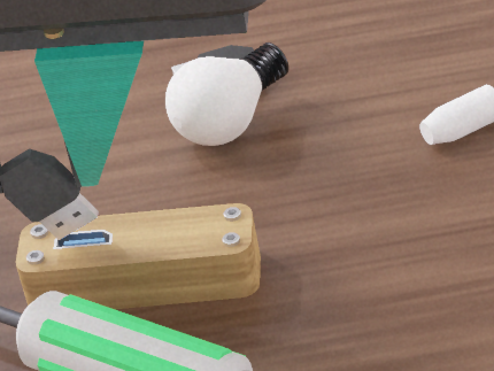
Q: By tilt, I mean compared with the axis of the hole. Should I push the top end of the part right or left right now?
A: Right
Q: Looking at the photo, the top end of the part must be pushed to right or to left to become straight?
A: right
